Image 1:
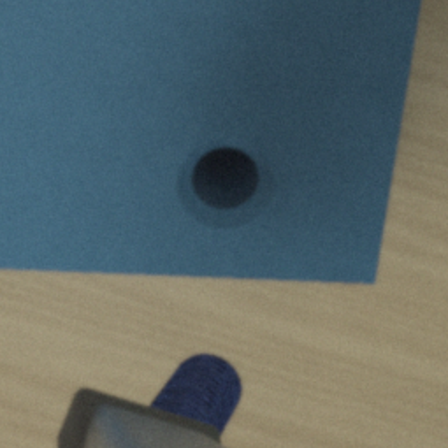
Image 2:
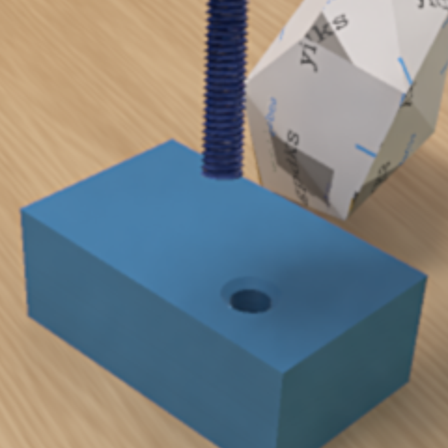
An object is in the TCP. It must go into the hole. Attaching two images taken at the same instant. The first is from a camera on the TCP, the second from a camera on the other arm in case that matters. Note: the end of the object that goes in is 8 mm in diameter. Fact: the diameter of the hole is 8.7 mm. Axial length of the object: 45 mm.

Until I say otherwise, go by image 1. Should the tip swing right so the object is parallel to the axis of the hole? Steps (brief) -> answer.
Tip at [208, 385]
10 mm back along its center line: [184, 422]
If it were straight, that would be at [204, 442]
The difference has a component of 21.2 px left
At about 9.93 px/mm, that's 21.2 / 9.93 = 2.1 mm
Its rear end leans asin(2.1 / 10) = 12° that way, so its tip points right
Answer: no

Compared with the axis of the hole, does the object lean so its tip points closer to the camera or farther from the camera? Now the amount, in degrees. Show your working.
Tip at [208, 385]
10 mm back along its center line: [184, 422]
If it were straight, that would be at [204, 442]
The difference has a component of 16.6 px closer to the camera
At about 7.73 px/mm, that's 16.6 / 7.73 = 2.1 mm
Its rear end leans asin(2.1 / 10) = 12° that way, so its tip points farther from the camera
Answer: farther, 12°

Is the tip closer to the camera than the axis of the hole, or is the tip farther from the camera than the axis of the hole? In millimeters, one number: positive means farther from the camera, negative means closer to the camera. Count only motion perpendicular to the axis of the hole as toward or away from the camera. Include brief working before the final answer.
Image 1: tip at [208, 385], hole at [224, 184]
Image 2: tip at [222, 175], hole at [251, 294]
Let g be the gap along the axis, d the offset away from image 1's camera, and s the offset to the right in image 1
s ≈ -0.8 mm
In image 1 it looks 21.6 mm out along the axis: 0.41 g + 0.91 d + 0.01 s = 21.6
In image 2 it looks 21.2 mm out along the axis: 0.81 g - 0.45 d - 0.38 s = 21.2
Solving: g = 31.2 mm, d = 9.7 mm
Answer: 9.7

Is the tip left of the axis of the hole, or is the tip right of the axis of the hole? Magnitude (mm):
left, 0.8 mm

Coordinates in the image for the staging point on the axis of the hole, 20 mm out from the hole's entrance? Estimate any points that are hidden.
[221, 259]

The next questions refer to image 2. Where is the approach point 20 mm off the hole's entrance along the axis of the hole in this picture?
[257, 210]

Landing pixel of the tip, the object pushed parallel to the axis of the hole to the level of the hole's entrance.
[215, 312]

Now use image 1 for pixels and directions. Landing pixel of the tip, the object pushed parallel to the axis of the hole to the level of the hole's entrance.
[215, 250]
